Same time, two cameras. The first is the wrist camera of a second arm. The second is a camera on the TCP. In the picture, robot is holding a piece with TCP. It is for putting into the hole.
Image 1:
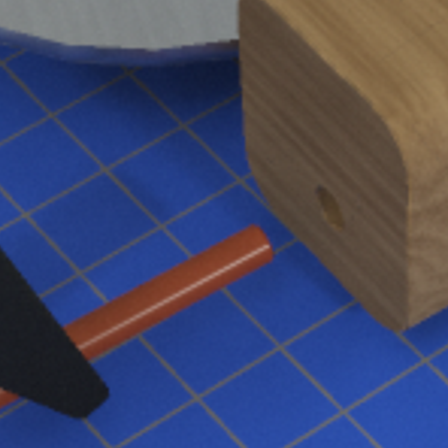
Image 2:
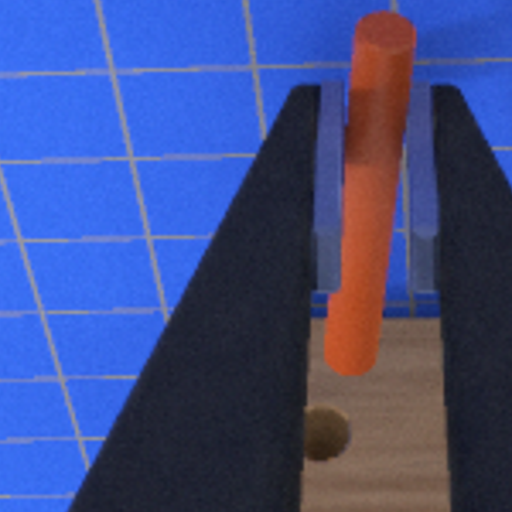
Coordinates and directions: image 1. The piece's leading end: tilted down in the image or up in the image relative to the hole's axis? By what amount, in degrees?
0.0°

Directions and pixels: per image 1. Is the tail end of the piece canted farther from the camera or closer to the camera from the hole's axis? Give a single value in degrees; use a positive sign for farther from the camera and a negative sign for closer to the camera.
7.6

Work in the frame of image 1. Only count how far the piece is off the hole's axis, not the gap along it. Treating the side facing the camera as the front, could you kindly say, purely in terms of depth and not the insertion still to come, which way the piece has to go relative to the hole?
Toward the front
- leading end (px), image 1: (264, 241)
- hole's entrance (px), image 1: (329, 208)
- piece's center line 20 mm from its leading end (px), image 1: (113, 323)
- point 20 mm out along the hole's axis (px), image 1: (183, 287)
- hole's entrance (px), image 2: (321, 432)
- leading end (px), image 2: (350, 355)
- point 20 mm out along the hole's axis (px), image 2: (316, 308)
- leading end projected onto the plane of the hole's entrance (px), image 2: (350, 398)
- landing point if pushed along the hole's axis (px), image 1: (316, 213)
